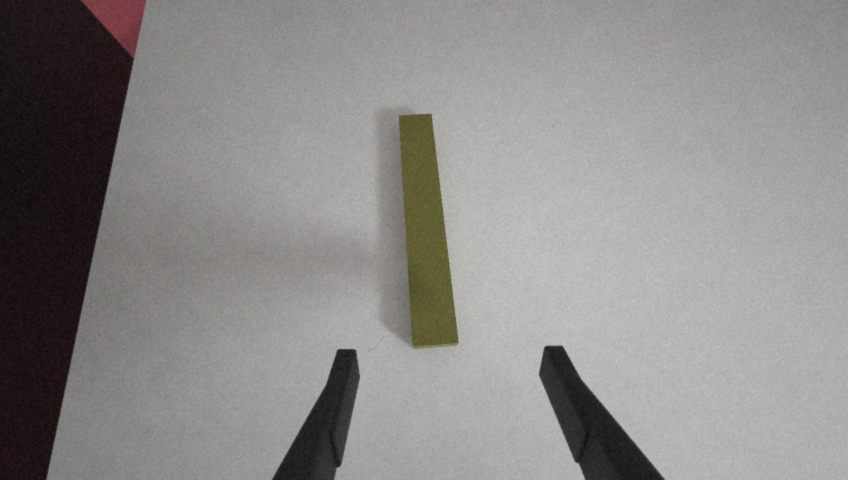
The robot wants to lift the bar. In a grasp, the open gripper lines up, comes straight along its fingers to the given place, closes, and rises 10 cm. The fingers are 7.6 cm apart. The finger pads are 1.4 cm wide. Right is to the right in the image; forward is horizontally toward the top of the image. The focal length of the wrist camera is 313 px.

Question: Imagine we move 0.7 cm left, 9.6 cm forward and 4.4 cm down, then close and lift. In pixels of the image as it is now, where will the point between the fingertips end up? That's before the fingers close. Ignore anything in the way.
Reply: [429, 212]

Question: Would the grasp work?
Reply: Yes
